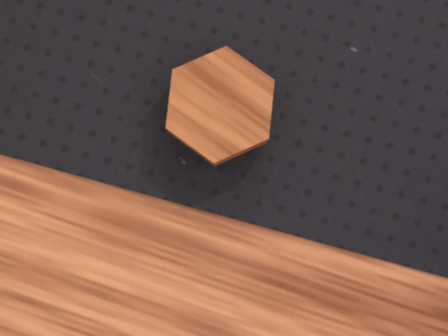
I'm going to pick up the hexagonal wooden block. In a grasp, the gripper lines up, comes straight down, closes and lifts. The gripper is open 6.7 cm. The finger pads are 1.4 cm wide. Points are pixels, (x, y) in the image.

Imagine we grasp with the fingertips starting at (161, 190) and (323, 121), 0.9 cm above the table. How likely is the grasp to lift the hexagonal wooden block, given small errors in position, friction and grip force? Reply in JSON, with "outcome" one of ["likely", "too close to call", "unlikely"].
{"outcome": "too close to call"}
